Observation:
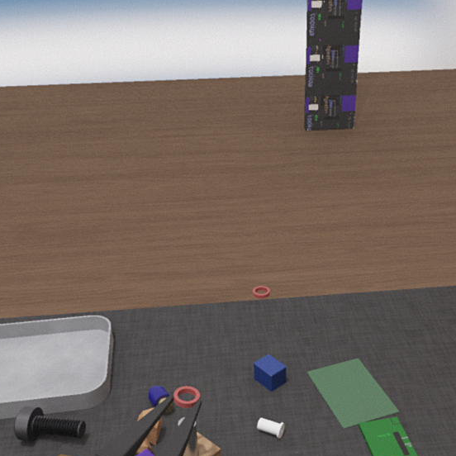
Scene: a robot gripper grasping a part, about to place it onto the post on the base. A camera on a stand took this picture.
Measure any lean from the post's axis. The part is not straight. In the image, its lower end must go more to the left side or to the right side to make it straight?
right
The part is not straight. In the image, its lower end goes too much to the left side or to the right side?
left
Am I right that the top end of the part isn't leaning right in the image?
No
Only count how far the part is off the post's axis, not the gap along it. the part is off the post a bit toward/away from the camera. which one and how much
away, 3.5 mm
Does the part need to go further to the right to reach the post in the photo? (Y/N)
N
